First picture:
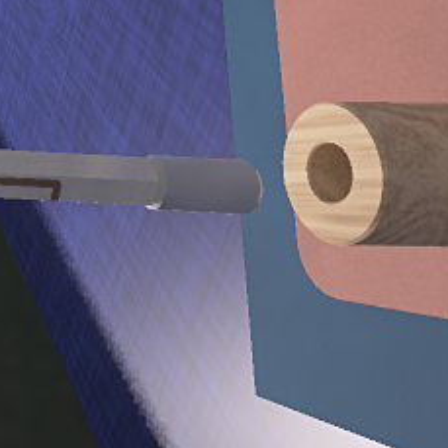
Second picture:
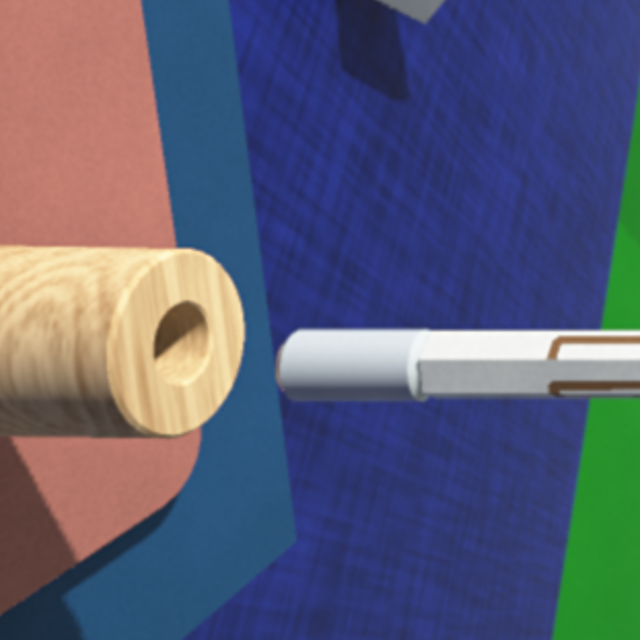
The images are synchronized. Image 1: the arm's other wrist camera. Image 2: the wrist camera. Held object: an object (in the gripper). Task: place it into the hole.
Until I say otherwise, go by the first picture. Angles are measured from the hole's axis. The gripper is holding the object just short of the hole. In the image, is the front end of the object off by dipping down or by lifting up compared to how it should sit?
down
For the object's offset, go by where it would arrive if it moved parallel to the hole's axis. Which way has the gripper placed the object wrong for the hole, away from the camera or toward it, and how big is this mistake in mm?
Toward the camera, 1.5 mm.
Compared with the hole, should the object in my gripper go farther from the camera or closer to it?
It should go farther from the camera.
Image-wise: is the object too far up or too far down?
Too far down
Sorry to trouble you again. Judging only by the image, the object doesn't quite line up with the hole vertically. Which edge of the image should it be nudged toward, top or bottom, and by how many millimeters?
Top, 2.1 mm
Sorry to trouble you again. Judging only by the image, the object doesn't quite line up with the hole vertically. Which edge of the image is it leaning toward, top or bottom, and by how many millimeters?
Bottom, 2.1 mm
